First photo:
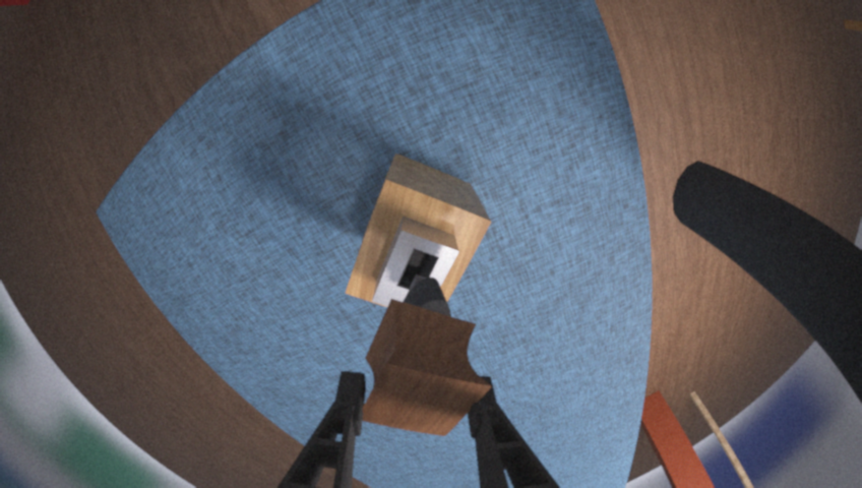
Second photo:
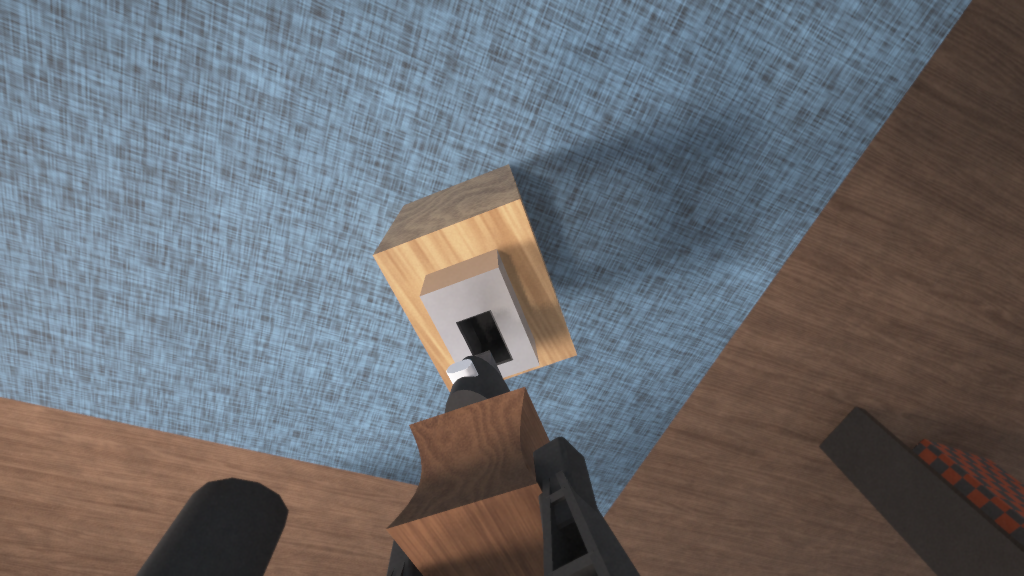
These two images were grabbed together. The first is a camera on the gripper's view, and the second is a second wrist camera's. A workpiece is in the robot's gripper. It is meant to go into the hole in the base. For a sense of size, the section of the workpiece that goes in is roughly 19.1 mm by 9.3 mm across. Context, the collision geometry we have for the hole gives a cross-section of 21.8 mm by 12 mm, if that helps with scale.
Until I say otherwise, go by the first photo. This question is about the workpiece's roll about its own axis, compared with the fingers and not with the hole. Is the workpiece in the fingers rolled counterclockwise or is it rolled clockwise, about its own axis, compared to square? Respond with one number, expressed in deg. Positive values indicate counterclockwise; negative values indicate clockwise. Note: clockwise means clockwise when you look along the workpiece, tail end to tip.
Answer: -18

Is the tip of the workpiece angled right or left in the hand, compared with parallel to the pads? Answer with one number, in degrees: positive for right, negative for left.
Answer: 0

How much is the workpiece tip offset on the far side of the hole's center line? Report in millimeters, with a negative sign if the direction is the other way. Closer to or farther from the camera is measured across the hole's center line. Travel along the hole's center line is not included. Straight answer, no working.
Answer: -1.1

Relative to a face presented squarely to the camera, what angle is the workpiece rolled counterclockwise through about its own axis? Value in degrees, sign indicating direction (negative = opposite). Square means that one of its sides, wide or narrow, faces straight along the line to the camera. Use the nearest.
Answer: -23

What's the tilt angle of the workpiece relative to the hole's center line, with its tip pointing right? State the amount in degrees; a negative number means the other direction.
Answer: 0
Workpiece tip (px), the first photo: (417, 285)
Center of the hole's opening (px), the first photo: (417, 272)
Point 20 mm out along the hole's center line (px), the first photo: (417, 296)
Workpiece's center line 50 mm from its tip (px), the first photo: (418, 372)
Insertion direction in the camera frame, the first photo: [-0.05, -0.44, 0.90]
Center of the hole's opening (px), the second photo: (485, 341)
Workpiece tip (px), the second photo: (488, 364)
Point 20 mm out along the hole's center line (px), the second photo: (485, 376)
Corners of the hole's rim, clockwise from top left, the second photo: (458, 323), (489, 312), (511, 359), (481, 369)
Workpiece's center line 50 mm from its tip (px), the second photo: (489, 494)
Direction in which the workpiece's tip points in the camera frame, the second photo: [-0.06, -0.44, 0.90]
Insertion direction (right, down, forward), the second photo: [-0.06, -0.44, 0.90]
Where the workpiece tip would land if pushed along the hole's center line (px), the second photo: (487, 343)
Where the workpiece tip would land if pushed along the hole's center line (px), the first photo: (416, 270)
